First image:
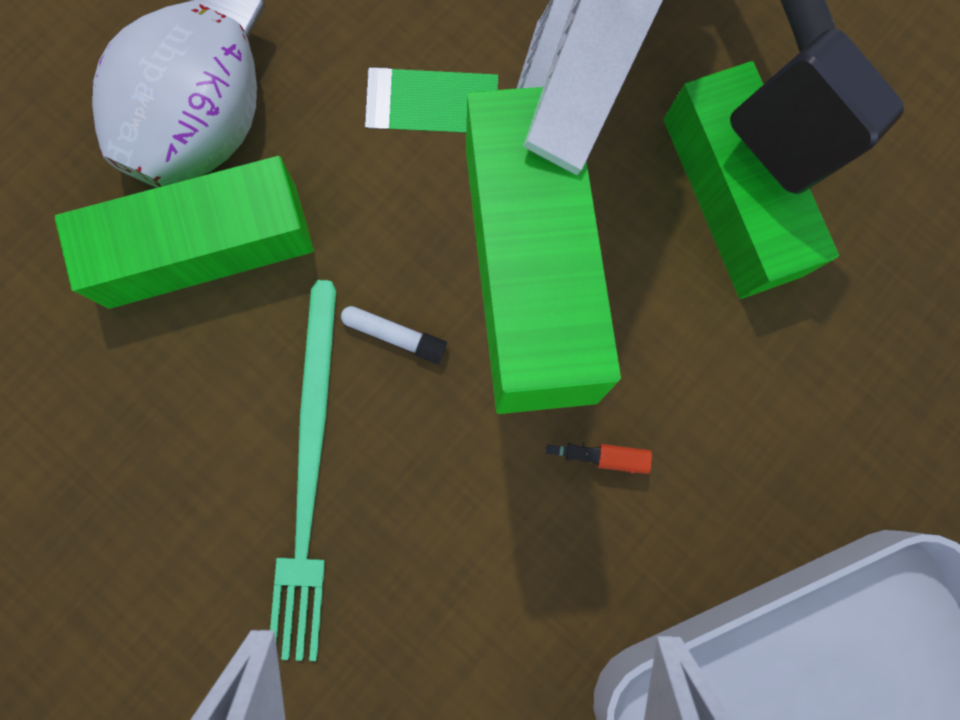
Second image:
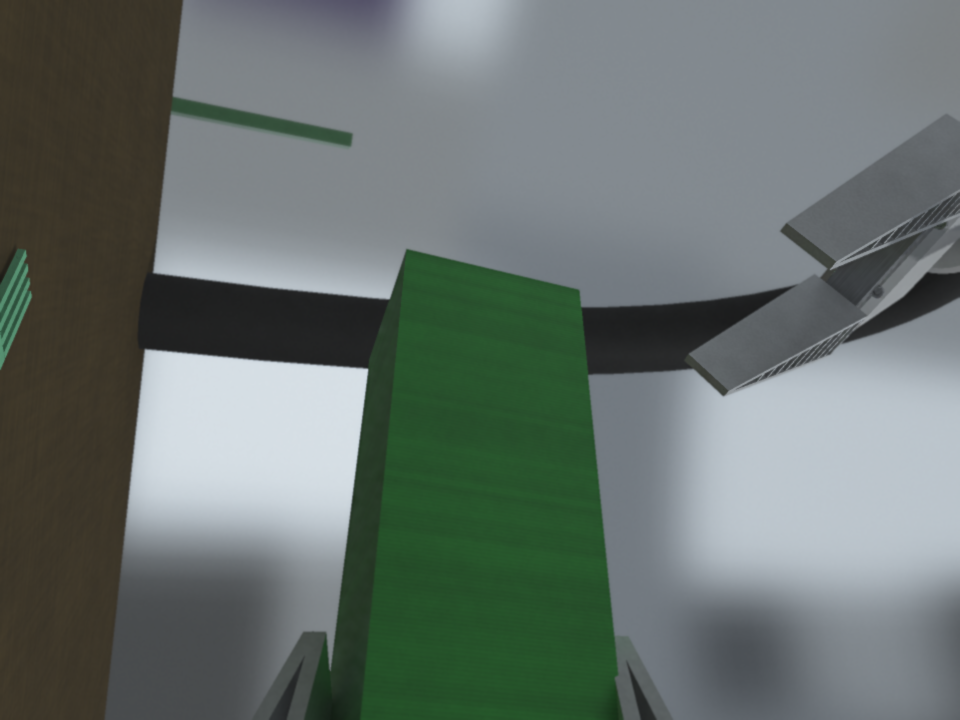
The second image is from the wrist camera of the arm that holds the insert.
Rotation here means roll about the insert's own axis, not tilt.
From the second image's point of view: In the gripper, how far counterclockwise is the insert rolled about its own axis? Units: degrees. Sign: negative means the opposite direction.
-17
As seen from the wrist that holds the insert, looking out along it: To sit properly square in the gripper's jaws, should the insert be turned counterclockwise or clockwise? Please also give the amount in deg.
Counterclockwise, 17°
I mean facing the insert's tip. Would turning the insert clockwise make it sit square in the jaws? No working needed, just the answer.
Yes
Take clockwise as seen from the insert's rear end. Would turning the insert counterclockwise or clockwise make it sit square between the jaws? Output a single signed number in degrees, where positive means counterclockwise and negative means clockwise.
17
